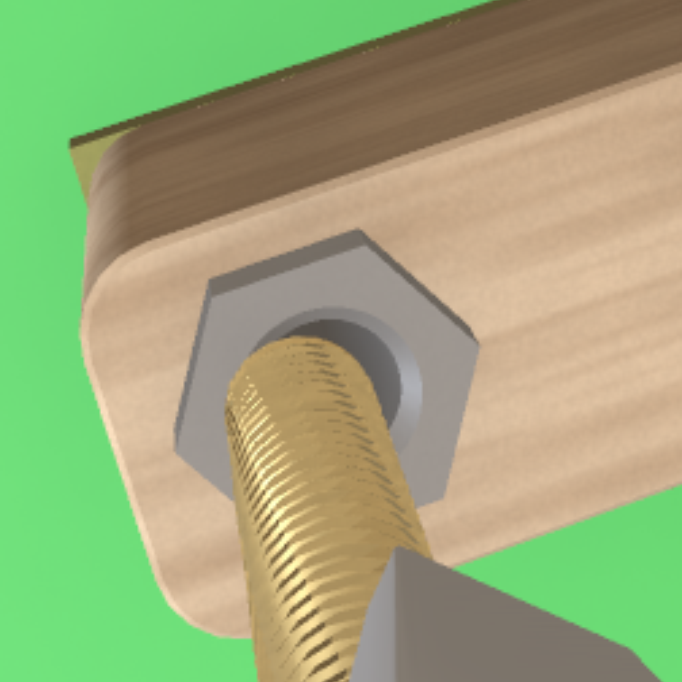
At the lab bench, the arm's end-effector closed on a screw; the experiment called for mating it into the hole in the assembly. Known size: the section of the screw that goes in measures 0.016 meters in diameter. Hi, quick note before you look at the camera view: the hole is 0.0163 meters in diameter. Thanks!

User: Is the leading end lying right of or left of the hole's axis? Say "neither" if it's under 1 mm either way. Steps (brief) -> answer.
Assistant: Leading end at (299, 407), hole at (329, 399)
Gap along the axis ≈ 6.9 mm
Pushed straight in, it lands at (293, 383)
Its miss has a component of 30.7 px left
Scale that way ≈ 9.38 px/mm
Offset = 30.7 / 9.38 = 3.3 mm
Answer: Left
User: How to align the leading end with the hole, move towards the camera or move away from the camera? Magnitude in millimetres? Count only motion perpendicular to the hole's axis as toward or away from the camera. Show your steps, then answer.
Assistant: Leading end at (299, 407), hole at (329, 399)
Gap along the axis ≈ 6.9 mm
Pushed straight in, it lands at (293, 383)
Its miss has a component of 25.6 px towards the camera
Scale that way ≈ 8.98 px/mm
Offset = 25.6 / 8.98 = 2.9 mm
Answer: Away, 2.9 mm
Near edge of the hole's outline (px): (310, 328)
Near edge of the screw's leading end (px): (282, 342)
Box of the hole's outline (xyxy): [254, 325, 403, 472]
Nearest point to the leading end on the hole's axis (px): (336, 423)
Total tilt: 0°
